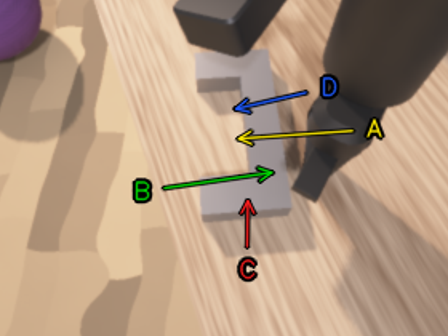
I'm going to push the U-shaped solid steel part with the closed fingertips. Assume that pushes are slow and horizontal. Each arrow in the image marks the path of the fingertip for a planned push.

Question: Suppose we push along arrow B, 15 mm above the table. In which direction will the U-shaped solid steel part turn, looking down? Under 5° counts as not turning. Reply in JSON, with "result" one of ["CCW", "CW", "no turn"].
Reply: {"result": "CCW"}
